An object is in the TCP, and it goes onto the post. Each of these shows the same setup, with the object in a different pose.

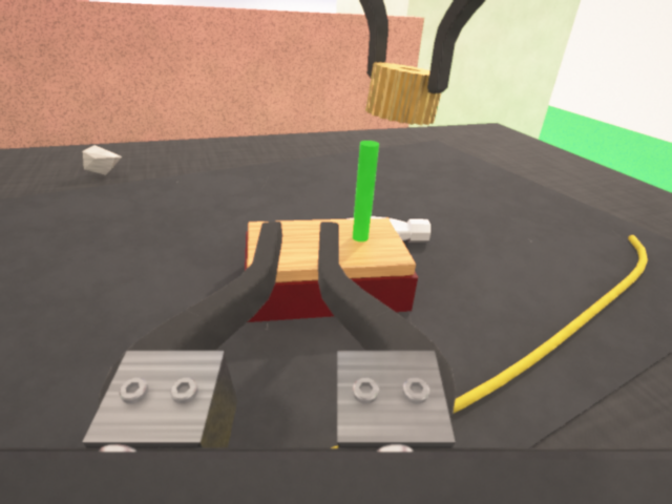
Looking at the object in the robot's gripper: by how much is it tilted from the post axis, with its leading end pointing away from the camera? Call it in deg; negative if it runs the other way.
-3
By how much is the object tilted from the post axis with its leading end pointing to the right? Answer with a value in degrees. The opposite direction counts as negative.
-5
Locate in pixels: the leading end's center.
[399, 115]
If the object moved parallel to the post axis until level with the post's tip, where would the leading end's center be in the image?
[396, 141]
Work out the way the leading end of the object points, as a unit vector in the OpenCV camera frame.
[-0.15, 0.87, 0.48]

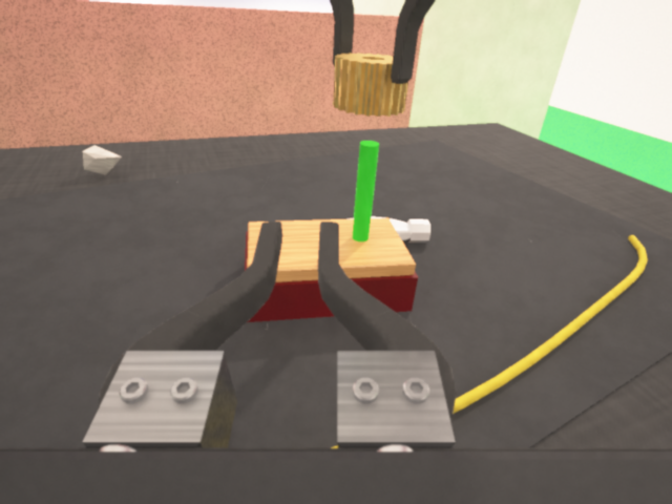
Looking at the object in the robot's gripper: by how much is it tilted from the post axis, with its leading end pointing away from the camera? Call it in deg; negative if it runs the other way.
0
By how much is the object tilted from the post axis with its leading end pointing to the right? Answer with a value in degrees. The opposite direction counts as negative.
0
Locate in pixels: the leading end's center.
[368, 107]
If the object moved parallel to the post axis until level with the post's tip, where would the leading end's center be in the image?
[365, 142]
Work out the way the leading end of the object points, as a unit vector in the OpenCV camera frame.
[-0.06, 0.86, 0.51]

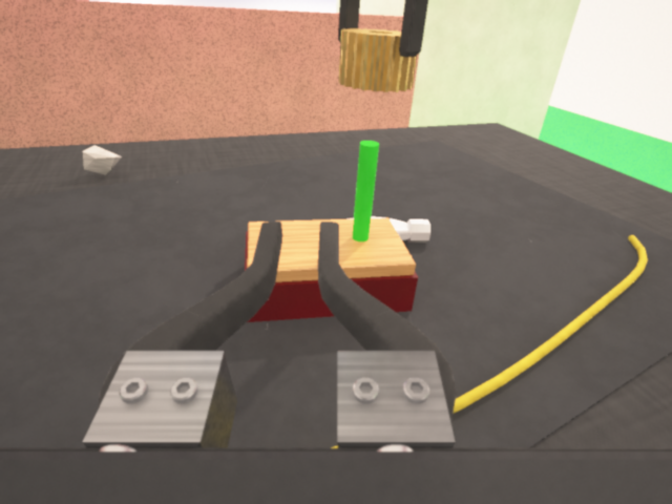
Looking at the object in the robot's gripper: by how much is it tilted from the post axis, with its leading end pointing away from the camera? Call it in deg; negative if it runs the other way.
0
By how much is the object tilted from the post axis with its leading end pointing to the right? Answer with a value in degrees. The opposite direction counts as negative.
0
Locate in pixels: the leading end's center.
[375, 84]
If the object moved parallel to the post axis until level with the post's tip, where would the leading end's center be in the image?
[369, 143]
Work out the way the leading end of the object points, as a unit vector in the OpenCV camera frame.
[-0.06, 0.86, 0.51]

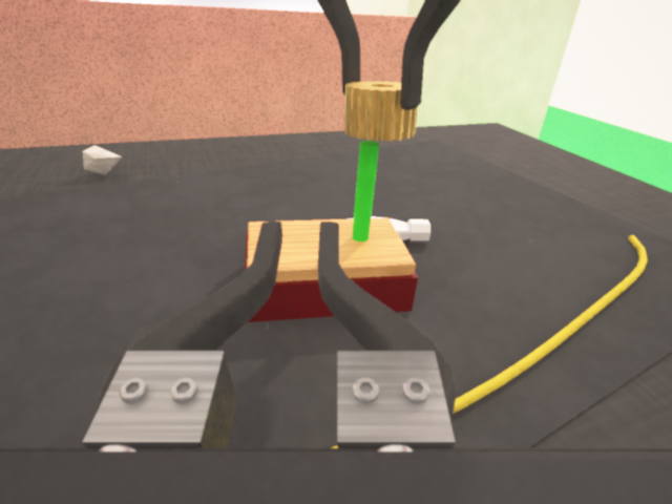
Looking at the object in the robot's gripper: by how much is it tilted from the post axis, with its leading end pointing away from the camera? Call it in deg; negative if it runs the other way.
-3
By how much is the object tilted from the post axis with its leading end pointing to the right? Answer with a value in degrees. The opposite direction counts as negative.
3
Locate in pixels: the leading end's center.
[379, 132]
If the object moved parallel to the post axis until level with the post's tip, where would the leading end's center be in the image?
[378, 144]
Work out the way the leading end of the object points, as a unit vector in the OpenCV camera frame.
[-0.01, 0.88, 0.47]

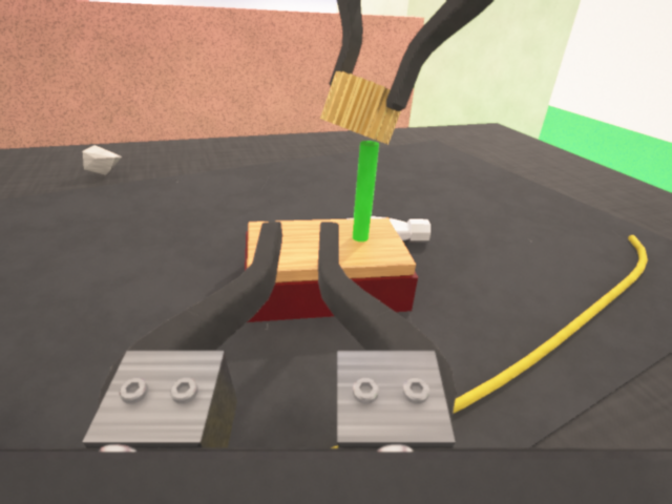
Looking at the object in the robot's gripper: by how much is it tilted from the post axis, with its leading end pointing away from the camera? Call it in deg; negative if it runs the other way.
-15
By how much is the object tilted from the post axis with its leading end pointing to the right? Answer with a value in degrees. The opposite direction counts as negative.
-16
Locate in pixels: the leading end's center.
[354, 131]
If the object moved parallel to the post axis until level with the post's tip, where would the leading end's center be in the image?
[353, 146]
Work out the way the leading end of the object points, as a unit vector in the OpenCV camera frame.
[-0.34, 0.90, 0.27]
